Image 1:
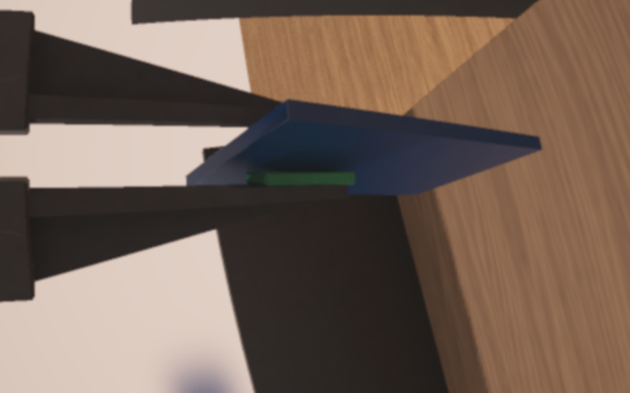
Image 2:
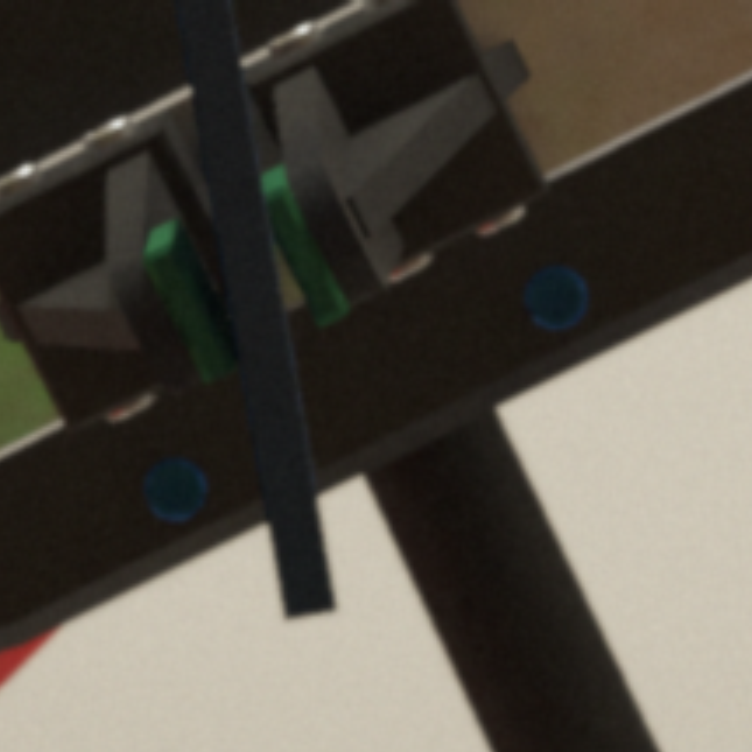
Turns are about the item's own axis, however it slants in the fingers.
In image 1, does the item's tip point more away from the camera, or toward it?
away
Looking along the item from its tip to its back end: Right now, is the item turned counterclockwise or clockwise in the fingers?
clockwise
